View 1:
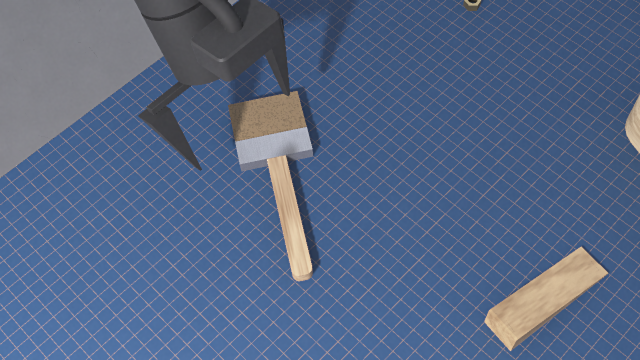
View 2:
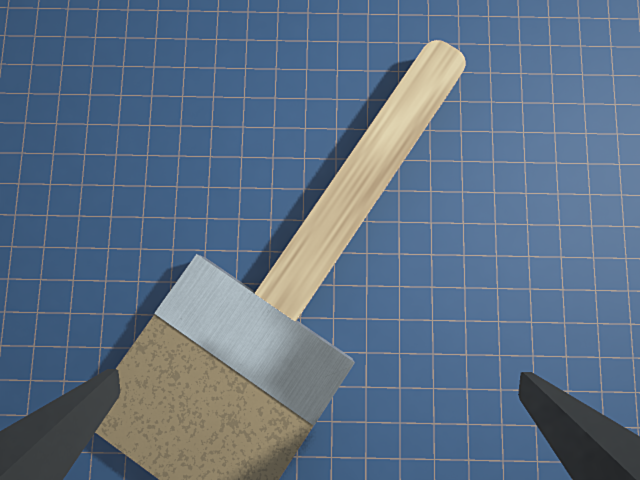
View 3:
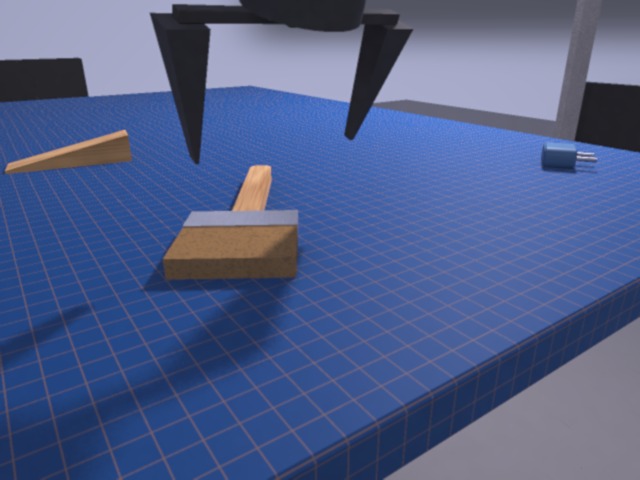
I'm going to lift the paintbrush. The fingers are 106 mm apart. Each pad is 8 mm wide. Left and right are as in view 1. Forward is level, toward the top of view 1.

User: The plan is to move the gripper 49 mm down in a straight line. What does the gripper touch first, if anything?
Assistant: The paintbrush
